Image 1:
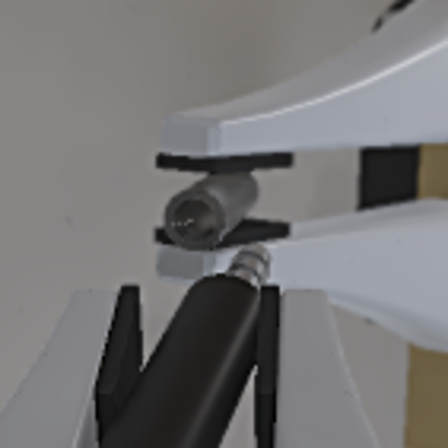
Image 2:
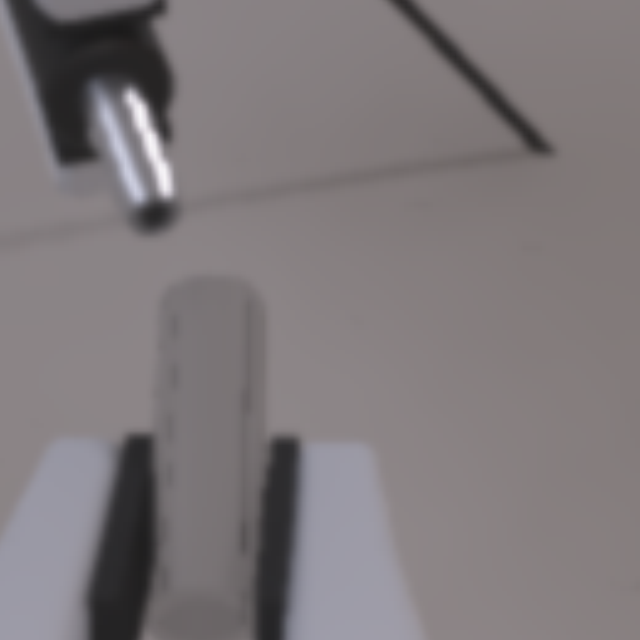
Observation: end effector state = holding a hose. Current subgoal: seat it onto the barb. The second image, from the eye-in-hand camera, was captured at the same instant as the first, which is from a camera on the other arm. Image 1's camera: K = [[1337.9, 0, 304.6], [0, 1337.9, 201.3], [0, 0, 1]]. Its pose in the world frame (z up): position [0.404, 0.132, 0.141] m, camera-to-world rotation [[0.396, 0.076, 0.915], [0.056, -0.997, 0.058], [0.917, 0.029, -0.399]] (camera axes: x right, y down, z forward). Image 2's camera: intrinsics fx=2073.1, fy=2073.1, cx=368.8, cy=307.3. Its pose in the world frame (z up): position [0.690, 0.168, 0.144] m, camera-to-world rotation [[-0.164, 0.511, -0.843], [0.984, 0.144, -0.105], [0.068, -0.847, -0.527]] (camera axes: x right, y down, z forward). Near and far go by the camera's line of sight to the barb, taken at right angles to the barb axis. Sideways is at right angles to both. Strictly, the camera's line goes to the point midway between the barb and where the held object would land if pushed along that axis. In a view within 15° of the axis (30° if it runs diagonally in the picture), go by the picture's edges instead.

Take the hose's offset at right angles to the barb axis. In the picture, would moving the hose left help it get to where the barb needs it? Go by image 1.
No
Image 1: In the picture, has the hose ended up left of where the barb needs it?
Yes
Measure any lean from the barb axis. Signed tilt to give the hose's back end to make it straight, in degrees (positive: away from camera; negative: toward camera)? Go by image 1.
-17°
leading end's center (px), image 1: [193, 220]
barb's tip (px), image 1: [255, 257]
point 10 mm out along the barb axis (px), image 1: [272, 224]
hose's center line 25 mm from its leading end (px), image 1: [227, 195]
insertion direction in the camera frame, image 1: [-0.19, 0.41, -0.89]
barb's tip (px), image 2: [154, 215]
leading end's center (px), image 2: [212, 307]
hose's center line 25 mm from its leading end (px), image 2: [203, 577]
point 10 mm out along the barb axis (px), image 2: [188, 304]
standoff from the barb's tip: 2 mm
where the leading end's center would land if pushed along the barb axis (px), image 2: [205, 288]
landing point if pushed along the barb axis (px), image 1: [189, 228]
